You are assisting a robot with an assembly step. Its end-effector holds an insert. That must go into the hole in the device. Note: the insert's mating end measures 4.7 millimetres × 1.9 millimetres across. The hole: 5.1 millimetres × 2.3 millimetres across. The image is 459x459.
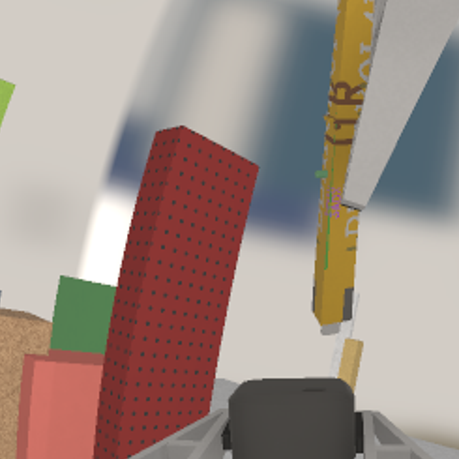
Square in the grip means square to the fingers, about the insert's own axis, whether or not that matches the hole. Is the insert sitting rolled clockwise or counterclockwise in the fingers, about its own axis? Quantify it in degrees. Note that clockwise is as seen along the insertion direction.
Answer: Can't tell exactly from this view: somewhere between 8° counterclockwise and 52° counterclockwise. I'd look again from closer, or from another side.
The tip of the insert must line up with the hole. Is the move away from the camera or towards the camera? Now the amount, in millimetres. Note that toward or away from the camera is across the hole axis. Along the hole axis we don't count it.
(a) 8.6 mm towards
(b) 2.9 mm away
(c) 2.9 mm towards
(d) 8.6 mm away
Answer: a
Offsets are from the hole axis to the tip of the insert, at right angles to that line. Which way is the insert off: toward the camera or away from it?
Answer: Away from the camera, 8.6 mm.
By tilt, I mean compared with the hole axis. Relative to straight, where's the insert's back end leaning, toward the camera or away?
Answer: It's leaning toward the camera.
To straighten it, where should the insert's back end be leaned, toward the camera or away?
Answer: It should be leaned away from the camera.
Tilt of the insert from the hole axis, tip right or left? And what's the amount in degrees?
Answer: 3° left
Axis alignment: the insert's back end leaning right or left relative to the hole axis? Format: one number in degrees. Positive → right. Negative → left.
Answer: 3
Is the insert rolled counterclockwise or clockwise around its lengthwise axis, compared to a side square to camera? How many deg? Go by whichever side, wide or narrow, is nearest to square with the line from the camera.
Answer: Can't tell exactly from this view: probably between 1° counterclockwise and 45° counterclockwise. A closer look or another angle would help.
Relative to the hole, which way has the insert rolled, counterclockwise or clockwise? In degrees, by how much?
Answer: Hard to tell from this view: probably between 13° clockwise and 31° counterclockwise. A closer look or another angle would help.
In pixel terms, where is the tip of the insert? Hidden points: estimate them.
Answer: (330, 332)
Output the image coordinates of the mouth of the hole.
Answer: (314, 390)
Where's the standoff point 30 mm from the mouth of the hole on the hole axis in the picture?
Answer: (311, 253)
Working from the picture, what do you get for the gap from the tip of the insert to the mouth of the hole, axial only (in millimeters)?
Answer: 12.1
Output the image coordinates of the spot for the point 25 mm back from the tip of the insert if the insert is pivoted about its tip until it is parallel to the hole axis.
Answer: (328, 226)
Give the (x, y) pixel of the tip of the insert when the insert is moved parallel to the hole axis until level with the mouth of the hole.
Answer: (331, 382)
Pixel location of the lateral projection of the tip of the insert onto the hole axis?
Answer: (312, 335)
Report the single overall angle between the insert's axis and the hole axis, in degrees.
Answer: 34
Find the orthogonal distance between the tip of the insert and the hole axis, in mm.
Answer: 9.5
